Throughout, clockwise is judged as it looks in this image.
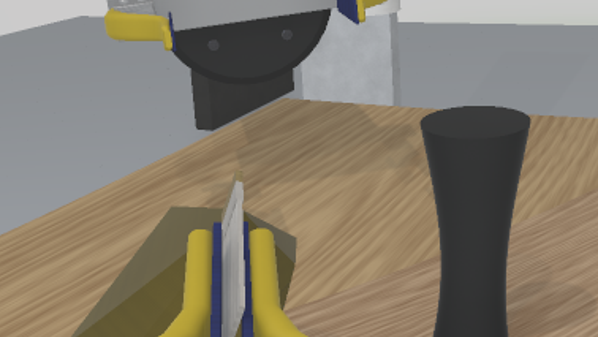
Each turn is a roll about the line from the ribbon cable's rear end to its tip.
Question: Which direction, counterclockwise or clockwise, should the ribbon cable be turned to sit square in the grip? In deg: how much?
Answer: 16 deg counterclockwise
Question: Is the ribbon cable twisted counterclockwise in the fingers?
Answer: No
